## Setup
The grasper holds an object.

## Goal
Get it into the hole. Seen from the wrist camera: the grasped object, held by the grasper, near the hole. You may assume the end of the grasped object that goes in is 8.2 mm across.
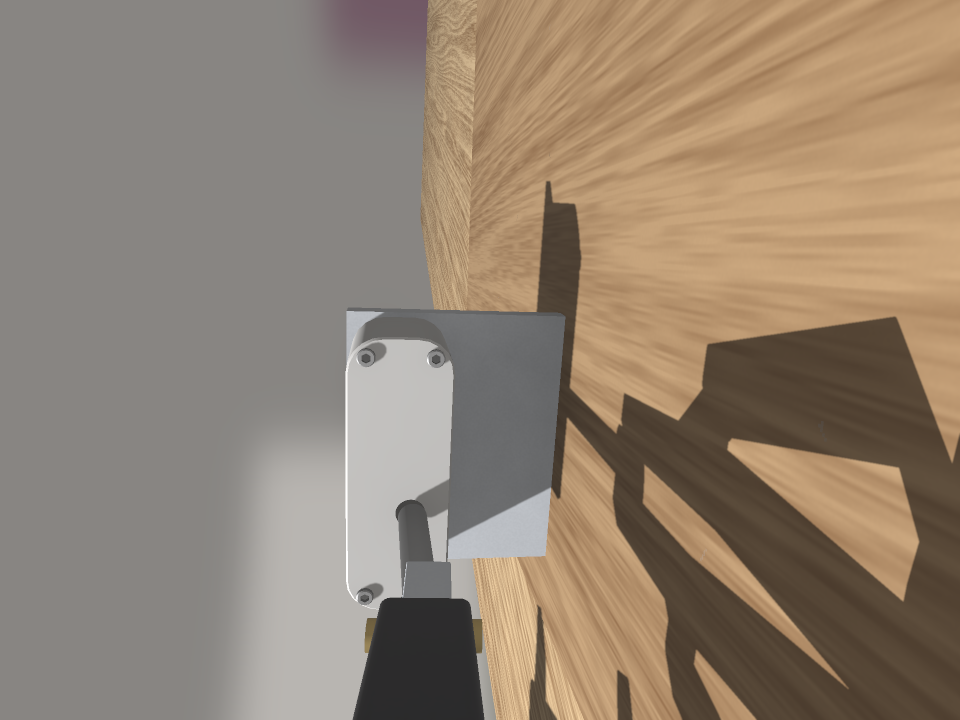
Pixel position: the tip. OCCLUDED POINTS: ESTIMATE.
[412, 517]
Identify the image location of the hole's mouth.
[410, 513]
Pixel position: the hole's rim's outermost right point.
[425, 511]
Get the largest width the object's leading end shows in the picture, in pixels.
29 px
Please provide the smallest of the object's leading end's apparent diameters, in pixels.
26 px
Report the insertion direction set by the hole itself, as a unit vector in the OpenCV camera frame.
[-0.13, -0.25, 0.96]
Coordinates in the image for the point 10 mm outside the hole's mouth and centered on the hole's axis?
[411, 530]
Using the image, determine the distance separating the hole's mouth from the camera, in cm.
18.8 cm
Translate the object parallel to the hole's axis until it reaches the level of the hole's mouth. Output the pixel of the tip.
[412, 513]
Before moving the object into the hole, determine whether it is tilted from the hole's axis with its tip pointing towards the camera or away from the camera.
away
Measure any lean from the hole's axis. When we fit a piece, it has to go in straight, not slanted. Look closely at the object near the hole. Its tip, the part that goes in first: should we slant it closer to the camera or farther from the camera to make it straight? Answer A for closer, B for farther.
A
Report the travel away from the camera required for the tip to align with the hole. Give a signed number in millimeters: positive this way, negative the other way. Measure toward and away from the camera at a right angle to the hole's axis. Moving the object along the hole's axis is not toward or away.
-0.2
